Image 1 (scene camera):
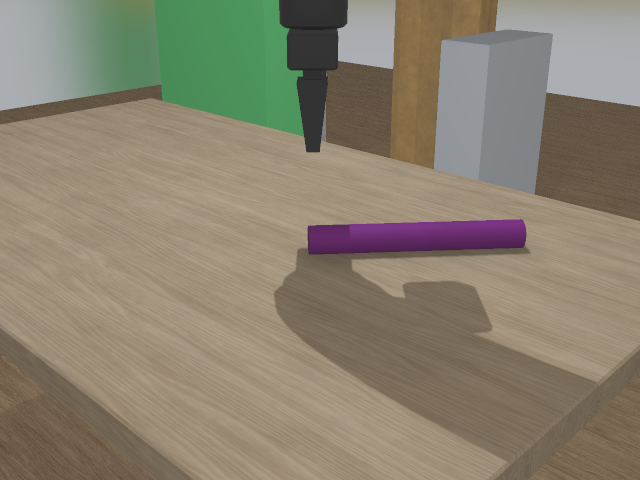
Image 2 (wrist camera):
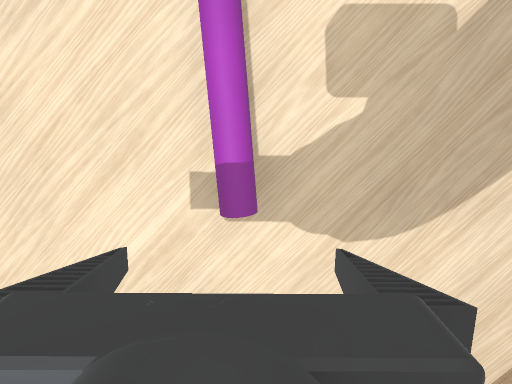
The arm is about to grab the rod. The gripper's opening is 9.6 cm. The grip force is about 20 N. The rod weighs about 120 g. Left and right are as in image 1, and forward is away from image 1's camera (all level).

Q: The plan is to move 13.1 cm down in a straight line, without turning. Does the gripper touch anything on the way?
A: Yes
